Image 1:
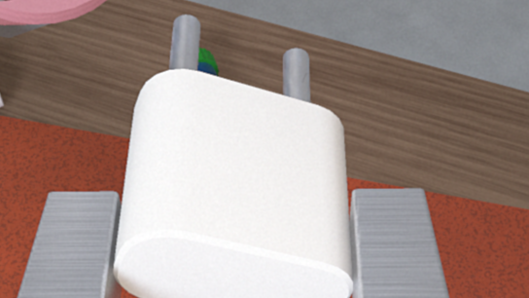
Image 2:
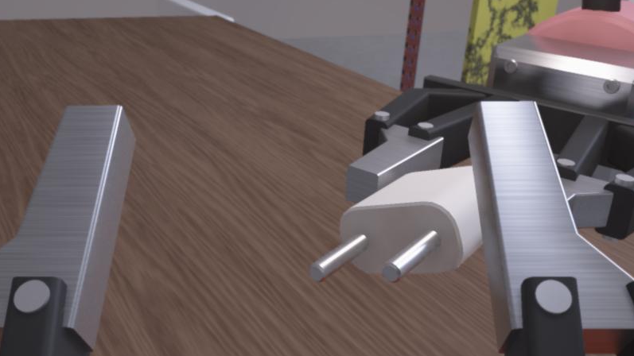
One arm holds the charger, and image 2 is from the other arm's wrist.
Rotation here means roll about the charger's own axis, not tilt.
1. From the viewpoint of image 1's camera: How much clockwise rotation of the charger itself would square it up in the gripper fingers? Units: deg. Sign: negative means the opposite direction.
-22
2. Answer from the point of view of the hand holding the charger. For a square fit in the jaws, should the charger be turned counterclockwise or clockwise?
counterclockwise
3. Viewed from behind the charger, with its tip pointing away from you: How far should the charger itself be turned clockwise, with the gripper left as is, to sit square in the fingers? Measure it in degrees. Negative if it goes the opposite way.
-22
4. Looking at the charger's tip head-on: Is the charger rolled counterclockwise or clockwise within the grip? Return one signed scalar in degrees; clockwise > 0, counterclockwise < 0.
-22
